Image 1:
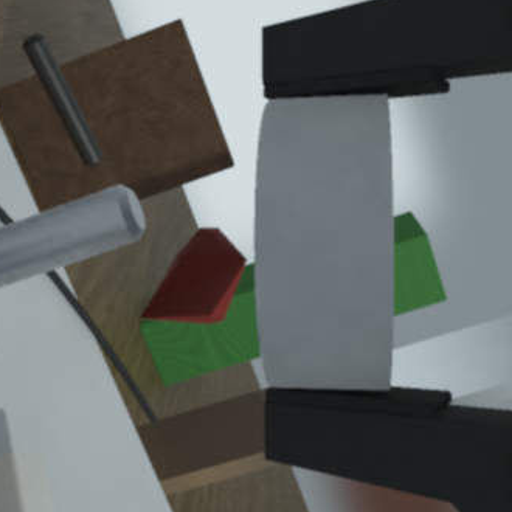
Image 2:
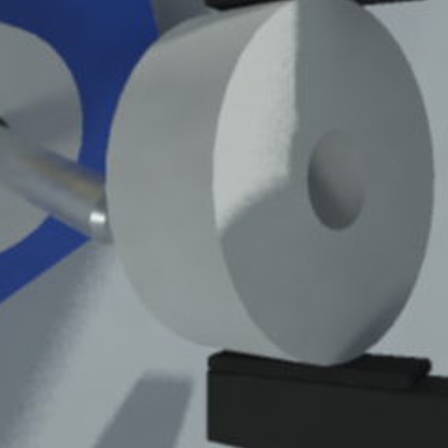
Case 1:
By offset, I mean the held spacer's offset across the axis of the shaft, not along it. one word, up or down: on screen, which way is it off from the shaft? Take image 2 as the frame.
up
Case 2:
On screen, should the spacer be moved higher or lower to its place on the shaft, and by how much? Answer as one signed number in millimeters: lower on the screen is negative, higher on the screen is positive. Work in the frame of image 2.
-10 mm
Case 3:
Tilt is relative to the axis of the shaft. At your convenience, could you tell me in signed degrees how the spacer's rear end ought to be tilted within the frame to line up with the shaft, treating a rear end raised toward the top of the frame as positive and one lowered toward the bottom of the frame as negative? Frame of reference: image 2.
-17.1°
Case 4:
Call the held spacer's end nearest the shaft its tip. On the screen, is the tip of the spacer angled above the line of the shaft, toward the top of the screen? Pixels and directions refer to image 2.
No
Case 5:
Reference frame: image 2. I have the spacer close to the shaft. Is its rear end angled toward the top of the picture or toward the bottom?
Top
